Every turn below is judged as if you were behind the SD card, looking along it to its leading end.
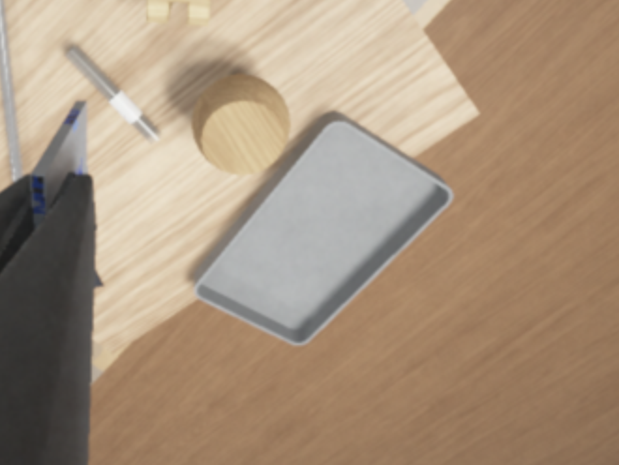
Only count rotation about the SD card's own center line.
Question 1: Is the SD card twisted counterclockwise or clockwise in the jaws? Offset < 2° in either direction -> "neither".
clockwise
